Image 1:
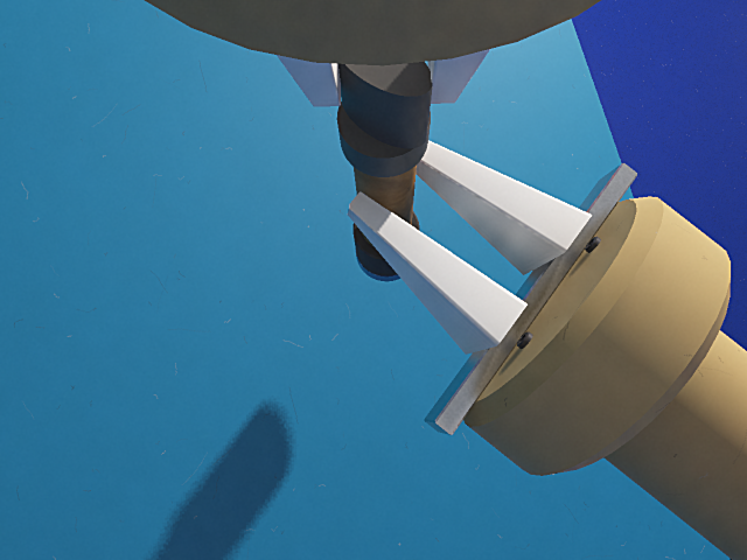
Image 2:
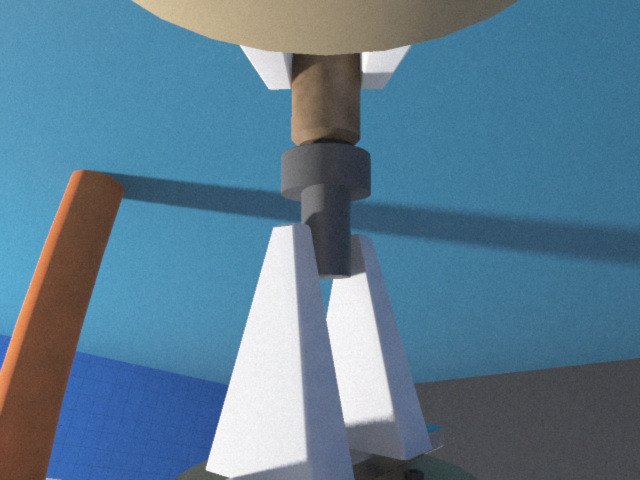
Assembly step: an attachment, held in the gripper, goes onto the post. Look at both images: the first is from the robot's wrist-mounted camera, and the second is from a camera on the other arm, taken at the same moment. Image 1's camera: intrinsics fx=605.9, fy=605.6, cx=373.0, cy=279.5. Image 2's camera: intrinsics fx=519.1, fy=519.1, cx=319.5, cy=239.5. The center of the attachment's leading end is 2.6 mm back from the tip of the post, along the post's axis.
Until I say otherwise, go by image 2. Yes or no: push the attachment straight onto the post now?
Yes. It's lined up and straight, so slide it straight on.
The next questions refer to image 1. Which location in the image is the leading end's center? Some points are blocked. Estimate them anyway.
[384, 138]
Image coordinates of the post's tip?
[384, 143]
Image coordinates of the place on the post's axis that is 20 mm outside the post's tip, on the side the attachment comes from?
[383, 99]
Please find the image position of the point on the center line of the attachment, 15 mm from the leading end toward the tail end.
[383, 105]
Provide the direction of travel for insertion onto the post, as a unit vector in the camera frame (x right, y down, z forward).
[0.03, 0.31, 0.95]
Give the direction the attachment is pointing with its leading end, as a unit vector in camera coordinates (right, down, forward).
[0.03, 0.31, 0.95]
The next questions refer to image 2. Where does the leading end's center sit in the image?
[326, 156]
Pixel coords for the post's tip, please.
[326, 146]
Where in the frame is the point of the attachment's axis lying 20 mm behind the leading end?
[326, 232]
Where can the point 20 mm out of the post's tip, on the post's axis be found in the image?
[326, 222]
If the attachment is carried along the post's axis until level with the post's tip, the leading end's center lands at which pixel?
[326, 146]
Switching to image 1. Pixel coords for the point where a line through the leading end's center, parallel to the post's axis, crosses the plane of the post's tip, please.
[384, 143]
